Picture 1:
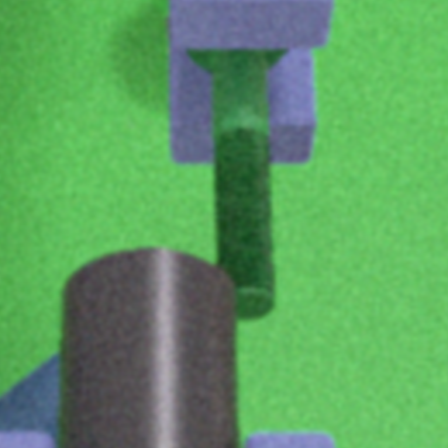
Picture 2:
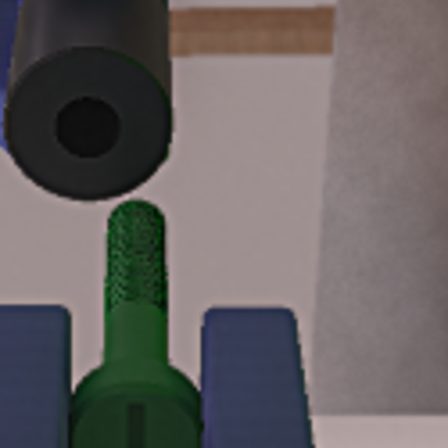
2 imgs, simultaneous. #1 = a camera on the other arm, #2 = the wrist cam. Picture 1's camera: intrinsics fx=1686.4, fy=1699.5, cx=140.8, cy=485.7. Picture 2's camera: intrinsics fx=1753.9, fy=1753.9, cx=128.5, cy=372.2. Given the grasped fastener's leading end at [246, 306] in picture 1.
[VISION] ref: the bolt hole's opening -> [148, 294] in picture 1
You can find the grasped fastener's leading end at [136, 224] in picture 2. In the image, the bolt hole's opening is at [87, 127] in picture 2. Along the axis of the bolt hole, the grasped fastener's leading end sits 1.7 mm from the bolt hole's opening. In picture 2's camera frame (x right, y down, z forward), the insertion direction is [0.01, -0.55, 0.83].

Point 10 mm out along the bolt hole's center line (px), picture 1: [148, 207]
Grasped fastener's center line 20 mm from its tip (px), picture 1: [241, 140]
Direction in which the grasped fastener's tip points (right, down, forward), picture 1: [0.00, 0.90, -0.44]
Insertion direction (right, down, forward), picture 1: [0.00, 0.90, -0.44]
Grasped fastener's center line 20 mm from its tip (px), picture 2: [136, 331]
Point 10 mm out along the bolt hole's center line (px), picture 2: [85, 175]
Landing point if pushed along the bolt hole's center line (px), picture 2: [136, 215]
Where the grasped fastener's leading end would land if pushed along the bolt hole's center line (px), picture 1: [247, 322]
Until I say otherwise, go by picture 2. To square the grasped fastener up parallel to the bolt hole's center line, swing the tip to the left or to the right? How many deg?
0 degrees
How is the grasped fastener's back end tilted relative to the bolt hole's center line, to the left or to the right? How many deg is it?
0 degrees
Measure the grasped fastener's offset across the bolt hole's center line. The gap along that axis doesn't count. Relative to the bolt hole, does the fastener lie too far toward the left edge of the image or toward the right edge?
It lies too far toward the right edge.
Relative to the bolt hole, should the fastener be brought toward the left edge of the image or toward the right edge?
It should be brought toward the left edge.
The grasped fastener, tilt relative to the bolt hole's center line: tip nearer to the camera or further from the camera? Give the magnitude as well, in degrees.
0 degrees
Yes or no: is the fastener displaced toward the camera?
No
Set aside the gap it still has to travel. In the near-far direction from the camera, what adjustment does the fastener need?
Move it nearer the camera.
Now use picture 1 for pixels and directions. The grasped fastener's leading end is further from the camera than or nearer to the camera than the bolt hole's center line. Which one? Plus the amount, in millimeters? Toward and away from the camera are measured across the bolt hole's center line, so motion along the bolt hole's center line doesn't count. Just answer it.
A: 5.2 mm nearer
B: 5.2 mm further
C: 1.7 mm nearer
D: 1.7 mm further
B
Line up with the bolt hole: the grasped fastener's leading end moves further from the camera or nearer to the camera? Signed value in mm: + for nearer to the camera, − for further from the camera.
5.2
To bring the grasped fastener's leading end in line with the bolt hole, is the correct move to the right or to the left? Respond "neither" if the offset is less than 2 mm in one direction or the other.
Left
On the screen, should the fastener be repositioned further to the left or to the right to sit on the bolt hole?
It should be repositioned further to the left.
